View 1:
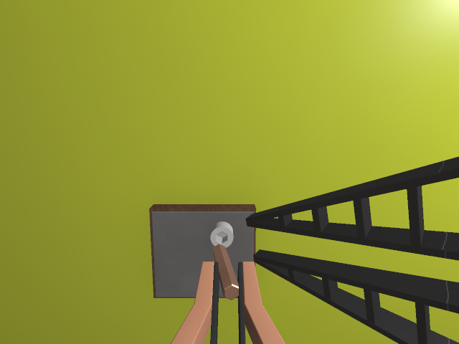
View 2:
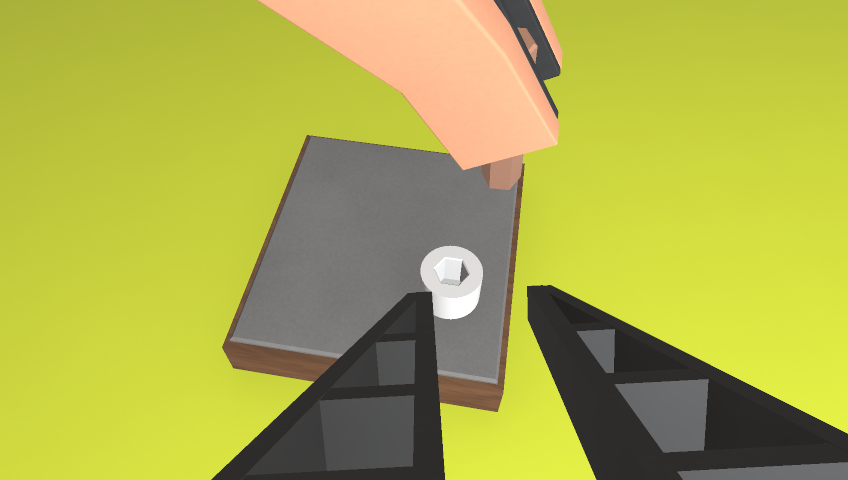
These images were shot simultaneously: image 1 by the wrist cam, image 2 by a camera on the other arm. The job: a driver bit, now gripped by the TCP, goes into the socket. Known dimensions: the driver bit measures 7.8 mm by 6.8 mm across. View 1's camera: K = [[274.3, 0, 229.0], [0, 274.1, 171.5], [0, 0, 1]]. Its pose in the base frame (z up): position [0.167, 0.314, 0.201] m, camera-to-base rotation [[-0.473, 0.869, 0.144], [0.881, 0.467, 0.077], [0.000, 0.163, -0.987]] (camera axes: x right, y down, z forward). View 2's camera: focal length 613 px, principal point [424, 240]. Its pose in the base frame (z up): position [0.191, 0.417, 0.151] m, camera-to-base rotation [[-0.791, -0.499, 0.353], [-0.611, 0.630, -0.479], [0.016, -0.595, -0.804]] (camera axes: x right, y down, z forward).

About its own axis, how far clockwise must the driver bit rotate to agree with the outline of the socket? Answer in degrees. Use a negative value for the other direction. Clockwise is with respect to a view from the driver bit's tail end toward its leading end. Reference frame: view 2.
0
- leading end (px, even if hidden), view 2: [500, 175]
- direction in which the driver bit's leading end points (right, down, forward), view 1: [-0.19, -0.22, 0.96]
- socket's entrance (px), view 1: [221, 237]
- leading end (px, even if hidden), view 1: [218, 249]
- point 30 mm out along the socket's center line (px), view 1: [220, 258]
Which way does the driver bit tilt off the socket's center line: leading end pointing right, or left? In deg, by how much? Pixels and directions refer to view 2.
right, 3°
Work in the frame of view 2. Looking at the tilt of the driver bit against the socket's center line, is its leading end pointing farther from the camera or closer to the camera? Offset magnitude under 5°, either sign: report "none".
farther
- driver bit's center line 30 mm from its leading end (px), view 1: [228, 283]
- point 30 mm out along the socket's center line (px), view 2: [459, 191]
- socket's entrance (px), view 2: [451, 271]
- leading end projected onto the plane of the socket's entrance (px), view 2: [484, 273]
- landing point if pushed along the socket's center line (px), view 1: [220, 226]
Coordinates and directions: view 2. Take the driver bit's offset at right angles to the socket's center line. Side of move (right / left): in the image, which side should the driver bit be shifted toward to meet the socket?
Left
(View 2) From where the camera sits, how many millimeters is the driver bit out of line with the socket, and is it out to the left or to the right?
8.0 mm, to the right
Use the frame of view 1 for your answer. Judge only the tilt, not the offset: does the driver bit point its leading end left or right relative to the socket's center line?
left
